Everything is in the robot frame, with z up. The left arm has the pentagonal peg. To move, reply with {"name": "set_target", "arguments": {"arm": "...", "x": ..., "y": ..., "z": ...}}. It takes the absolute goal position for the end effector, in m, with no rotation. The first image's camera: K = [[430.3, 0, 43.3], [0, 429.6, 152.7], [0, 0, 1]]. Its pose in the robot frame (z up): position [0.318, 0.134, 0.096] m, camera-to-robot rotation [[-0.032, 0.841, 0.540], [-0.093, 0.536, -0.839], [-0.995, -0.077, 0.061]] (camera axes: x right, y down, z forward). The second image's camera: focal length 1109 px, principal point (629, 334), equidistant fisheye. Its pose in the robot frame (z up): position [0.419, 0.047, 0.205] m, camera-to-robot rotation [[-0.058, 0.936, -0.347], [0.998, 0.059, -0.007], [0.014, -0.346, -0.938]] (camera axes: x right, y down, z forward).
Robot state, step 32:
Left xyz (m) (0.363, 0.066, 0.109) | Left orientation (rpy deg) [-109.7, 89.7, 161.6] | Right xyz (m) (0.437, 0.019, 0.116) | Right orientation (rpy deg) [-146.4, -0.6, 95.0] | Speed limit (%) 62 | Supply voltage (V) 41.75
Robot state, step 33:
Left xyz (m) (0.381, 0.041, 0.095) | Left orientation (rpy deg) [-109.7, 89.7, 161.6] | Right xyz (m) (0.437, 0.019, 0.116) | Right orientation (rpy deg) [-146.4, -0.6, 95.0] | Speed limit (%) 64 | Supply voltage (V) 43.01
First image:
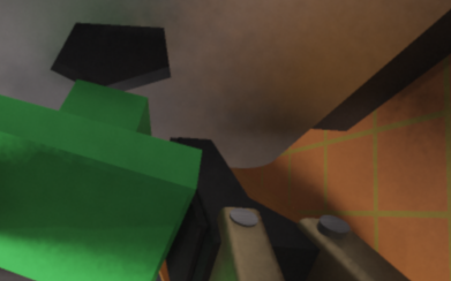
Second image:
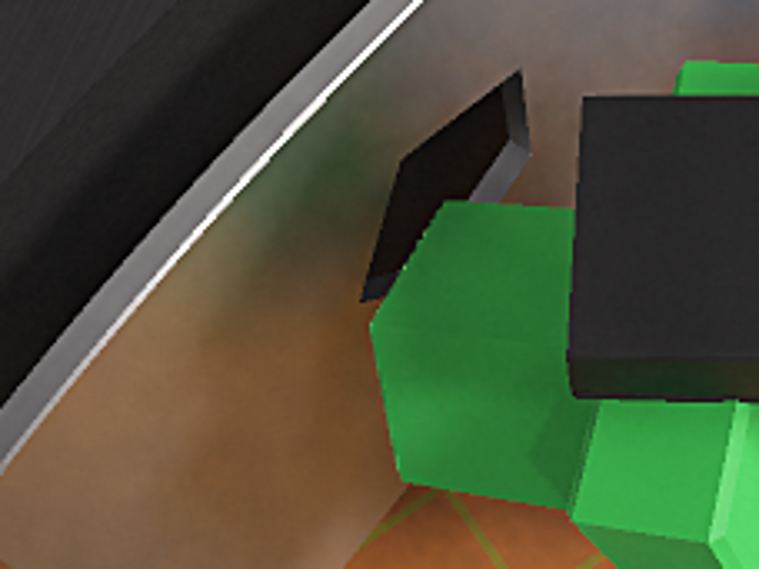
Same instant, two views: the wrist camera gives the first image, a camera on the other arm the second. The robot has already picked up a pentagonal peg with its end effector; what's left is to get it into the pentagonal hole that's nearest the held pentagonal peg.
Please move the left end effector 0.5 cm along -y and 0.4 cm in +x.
{"name": "set_target", "arguments": {"arm": "left", "x": 0.385, "y": 0.036, "z": 0.095}}
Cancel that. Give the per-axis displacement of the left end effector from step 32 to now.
(0.018, -0.025, -0.014)
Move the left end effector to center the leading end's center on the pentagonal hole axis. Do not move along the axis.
{"name": "set_target", "arguments": {"arm": "left", "x": 0.368, "y": 0.050, "z": 0.095}}
